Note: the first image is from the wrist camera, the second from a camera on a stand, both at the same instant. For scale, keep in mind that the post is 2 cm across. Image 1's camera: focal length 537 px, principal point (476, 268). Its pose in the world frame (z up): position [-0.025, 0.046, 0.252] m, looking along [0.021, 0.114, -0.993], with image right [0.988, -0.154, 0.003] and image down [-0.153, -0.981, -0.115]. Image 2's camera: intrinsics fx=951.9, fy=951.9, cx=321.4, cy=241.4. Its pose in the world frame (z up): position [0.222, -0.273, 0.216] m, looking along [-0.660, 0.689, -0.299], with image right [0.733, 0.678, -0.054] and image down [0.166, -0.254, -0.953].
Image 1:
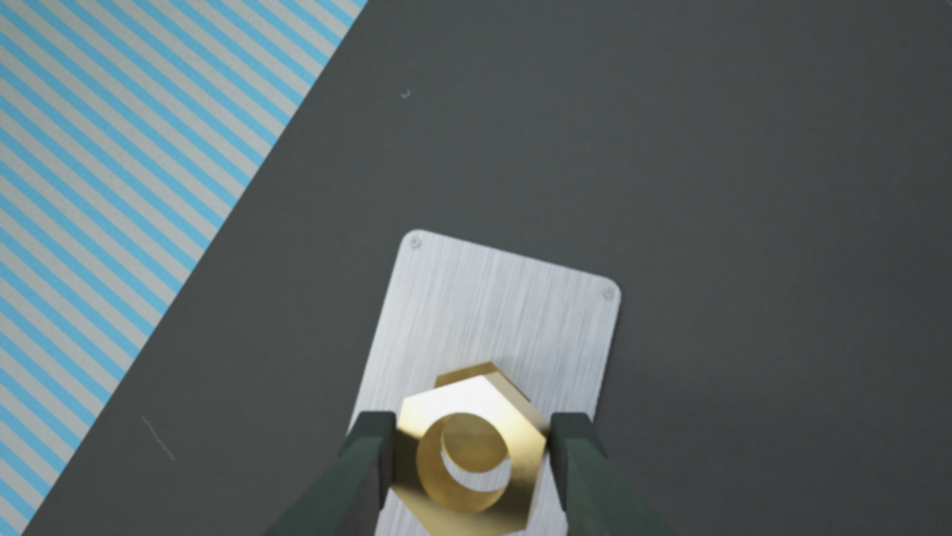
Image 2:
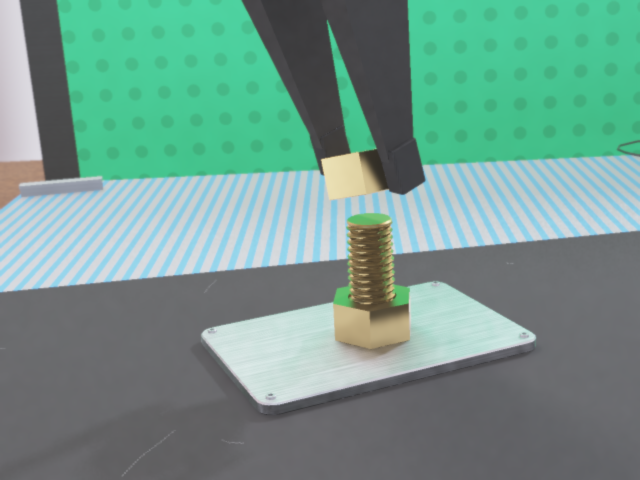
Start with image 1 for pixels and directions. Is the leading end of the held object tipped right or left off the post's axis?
Right
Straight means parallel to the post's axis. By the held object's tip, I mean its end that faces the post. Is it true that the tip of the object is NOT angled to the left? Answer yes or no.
yes
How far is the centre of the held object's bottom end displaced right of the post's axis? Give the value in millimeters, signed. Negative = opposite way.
1.0
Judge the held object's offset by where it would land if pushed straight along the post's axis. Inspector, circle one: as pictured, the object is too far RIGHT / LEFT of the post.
Right
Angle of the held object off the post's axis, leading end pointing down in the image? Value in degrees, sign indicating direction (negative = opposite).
1
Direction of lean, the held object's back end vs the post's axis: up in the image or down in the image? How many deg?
Up, 1°
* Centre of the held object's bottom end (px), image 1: (481, 446)
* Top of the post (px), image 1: (477, 436)
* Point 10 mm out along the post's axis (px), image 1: (477, 444)
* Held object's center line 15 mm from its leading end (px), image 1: (465, 459)
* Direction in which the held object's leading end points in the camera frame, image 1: [0.25, 0.13, 0.96]
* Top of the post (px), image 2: (369, 218)
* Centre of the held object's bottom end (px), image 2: (369, 191)
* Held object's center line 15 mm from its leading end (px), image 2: (362, 156)
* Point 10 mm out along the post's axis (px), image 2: (368, 195)
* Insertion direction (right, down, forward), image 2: [0.05, 0.95, 0.30]
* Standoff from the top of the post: 11.8 mm
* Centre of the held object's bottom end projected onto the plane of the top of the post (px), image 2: (370, 219)
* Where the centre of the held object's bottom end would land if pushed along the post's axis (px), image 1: (480, 436)
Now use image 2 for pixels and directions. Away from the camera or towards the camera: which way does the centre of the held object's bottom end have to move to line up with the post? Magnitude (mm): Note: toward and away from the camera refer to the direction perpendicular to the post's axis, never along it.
Away, 0.8 mm
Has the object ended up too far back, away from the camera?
No
